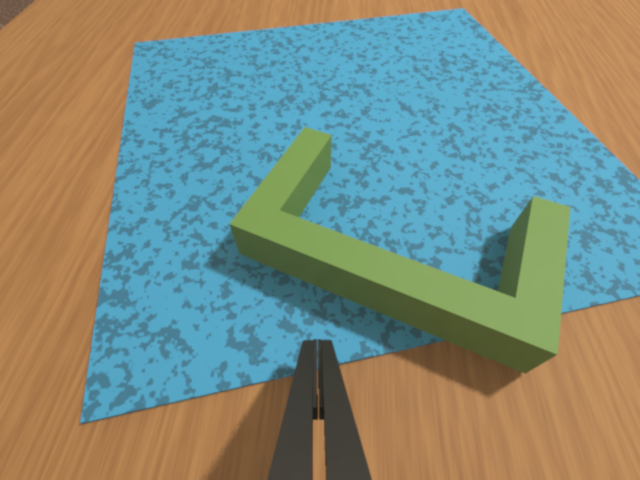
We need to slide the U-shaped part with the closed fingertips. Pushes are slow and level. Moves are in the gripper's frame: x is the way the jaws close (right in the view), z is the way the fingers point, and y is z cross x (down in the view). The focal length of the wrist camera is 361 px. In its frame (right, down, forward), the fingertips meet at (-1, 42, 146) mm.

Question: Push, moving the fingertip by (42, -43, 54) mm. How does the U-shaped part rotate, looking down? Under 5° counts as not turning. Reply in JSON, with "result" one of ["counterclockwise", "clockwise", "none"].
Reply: {"result": "clockwise"}
